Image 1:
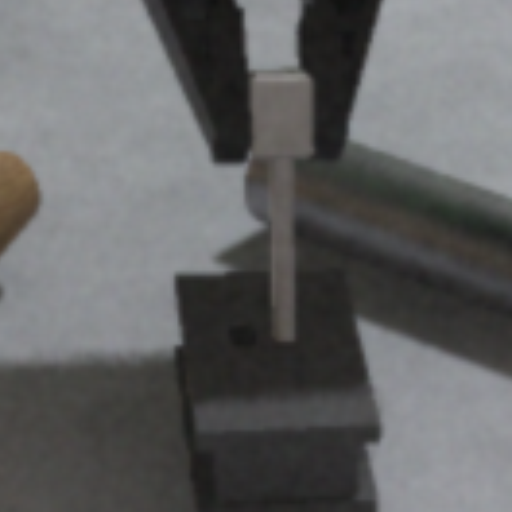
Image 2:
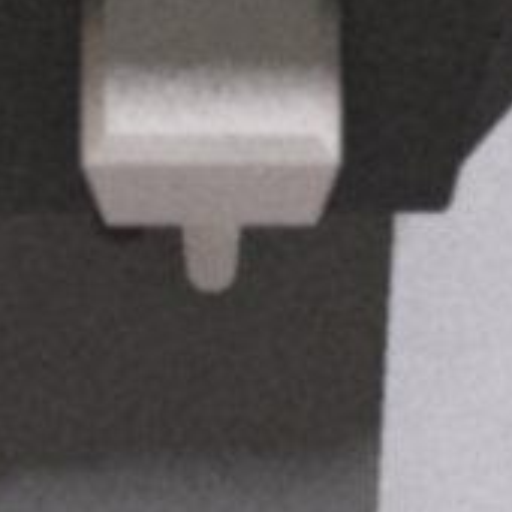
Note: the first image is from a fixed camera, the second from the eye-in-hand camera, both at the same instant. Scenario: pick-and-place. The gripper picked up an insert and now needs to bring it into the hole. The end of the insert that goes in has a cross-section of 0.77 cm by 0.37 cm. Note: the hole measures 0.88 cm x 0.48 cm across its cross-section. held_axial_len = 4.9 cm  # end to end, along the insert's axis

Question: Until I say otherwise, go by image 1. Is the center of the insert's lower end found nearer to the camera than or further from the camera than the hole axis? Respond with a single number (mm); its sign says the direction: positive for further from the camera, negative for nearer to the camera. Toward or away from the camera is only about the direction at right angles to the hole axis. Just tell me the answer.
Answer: -3.1
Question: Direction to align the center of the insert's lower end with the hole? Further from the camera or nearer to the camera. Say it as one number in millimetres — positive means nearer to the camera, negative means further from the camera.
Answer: -3.1
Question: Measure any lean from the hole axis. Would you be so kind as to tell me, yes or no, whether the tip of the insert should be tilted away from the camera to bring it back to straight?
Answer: Yes
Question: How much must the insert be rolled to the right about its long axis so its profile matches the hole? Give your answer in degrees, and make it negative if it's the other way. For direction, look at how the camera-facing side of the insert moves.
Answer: -1.2
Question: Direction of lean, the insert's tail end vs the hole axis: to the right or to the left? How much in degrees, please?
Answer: left, 2.0°
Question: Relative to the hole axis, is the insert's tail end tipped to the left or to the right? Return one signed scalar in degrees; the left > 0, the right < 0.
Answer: 2.0
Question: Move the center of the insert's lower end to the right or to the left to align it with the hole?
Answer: left
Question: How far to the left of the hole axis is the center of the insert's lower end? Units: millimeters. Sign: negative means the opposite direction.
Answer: -7.6
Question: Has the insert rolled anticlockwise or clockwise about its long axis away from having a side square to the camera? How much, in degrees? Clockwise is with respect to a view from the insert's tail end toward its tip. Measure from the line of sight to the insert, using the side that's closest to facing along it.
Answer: Can't tell exactly from this view: probably between 31.0° clockwise and 13.0° anticlockwise. A closer look or another angle would help.
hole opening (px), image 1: (243, 335)
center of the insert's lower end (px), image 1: (284, 337)
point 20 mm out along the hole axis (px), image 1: (244, 239)
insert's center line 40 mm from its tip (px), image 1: (279, 123)
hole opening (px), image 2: (118, 186)
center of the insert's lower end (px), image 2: (211, 241)
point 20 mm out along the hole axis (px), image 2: (98, 213)
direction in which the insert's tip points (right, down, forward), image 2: [0.00, 0.01, 1.00]
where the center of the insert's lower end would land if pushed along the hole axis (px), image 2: (211, 239)
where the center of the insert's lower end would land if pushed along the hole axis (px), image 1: (284, 343)
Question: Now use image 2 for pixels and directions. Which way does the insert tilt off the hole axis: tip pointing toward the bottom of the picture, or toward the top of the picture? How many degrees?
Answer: down, 17.0°
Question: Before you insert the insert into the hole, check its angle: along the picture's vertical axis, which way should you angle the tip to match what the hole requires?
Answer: Up
